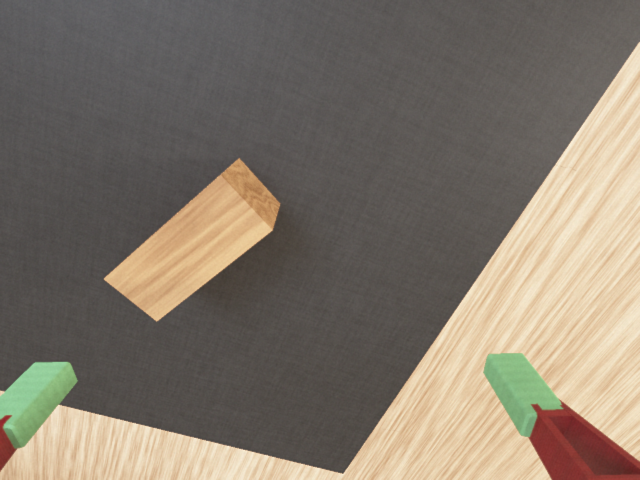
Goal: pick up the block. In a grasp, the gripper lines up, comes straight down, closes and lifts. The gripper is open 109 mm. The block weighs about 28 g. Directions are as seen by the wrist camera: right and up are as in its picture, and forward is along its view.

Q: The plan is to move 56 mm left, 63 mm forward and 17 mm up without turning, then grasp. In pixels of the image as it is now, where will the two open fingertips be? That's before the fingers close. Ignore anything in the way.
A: [51, 279] and [293, 274]

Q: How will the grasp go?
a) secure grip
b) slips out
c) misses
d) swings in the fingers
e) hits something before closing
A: b

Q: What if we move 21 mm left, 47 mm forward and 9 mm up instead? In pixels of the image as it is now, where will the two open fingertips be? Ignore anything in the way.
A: [109, 303] and [377, 298]

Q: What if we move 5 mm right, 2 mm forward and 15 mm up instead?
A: [101, 313] and [499, 306]
